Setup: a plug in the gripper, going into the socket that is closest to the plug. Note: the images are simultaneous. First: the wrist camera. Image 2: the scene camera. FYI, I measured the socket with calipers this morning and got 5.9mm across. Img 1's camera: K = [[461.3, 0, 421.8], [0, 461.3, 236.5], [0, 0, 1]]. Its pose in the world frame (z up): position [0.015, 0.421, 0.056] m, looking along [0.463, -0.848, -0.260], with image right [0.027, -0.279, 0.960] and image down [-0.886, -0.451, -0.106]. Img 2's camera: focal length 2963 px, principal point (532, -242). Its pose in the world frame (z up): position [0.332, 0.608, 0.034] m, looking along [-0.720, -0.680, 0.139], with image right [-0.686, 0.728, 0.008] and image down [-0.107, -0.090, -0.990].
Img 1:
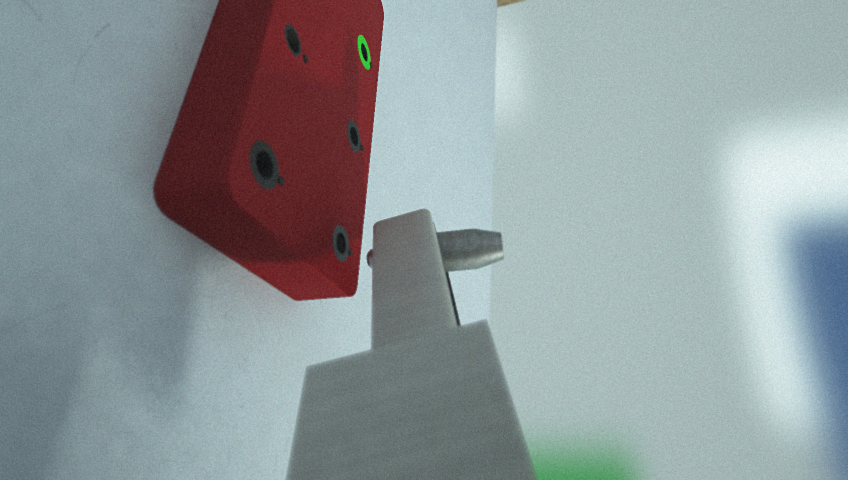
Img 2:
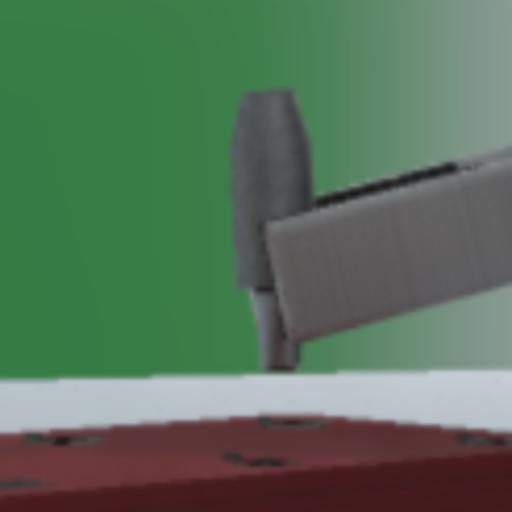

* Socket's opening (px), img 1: (341, 243)
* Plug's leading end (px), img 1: (368, 259)
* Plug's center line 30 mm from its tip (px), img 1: (478, 248)
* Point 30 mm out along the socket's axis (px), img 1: (449, 231)
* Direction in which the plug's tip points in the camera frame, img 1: [-0.98, 0.11, 0.19]
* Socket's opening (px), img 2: (293, 423)
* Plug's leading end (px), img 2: (281, 372)
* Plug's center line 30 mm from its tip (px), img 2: (270, 140)
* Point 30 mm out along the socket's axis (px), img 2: (298, 186)
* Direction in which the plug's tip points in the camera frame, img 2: [0.06, 0.99, -0.16]
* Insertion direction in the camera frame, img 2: [-0.01, 0.99, -0.14]
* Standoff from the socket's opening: 6 mm
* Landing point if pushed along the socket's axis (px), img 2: (280, 419)
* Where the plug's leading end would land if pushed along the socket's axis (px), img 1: (348, 261)
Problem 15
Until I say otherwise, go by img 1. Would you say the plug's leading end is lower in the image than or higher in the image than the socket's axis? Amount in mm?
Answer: Lower, 5 mm
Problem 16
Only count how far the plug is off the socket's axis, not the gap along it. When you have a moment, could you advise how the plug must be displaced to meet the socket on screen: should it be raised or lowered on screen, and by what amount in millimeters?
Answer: Raised, 5 mm
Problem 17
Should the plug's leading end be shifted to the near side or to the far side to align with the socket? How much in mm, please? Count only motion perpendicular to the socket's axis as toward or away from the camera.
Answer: Near side, 4 mm
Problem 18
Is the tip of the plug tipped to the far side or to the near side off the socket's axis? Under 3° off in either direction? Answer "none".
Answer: Near side
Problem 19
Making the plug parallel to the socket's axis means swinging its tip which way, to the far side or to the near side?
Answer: Far side
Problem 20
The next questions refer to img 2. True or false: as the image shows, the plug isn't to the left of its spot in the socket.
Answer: False
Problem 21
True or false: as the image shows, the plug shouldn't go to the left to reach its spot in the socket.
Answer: True
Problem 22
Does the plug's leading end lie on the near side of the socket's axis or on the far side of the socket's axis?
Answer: Far side
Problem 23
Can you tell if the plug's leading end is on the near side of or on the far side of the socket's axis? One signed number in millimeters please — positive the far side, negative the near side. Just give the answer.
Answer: +6
